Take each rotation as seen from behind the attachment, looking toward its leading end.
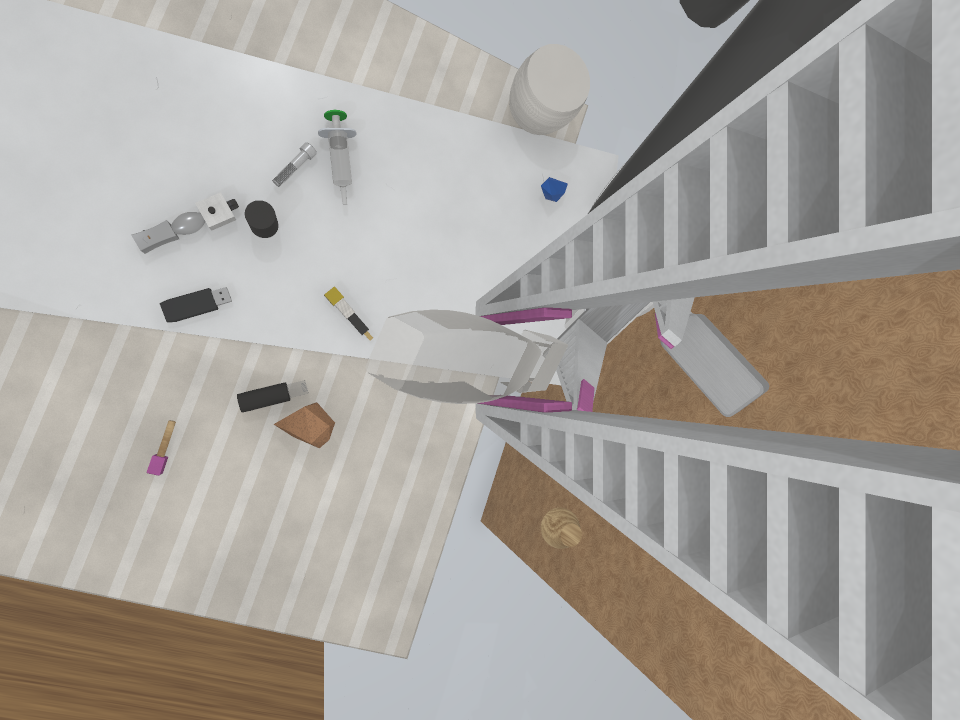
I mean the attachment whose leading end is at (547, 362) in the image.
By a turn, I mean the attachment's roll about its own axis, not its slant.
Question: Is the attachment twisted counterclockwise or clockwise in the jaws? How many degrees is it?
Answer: clockwise, 27 deg
